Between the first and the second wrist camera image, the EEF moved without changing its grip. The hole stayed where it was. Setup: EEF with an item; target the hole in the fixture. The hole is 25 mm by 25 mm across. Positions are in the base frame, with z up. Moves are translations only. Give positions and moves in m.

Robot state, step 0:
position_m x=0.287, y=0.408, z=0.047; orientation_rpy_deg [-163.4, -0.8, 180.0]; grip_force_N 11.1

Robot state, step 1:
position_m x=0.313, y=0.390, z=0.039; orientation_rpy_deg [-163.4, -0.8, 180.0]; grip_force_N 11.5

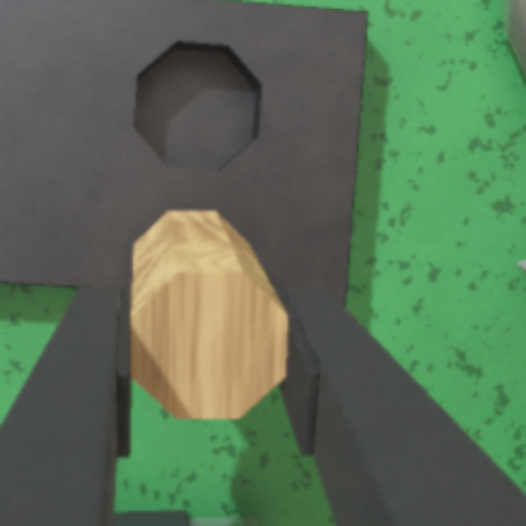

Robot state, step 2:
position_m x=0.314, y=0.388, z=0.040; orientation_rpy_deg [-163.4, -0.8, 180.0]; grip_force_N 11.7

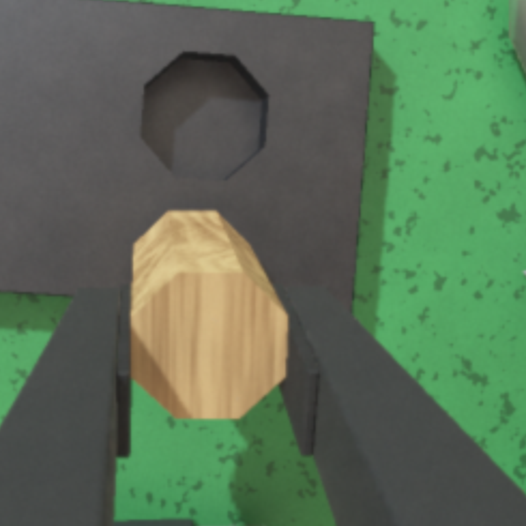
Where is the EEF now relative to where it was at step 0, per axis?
x=0.027, y=-0.020, z=-0.007
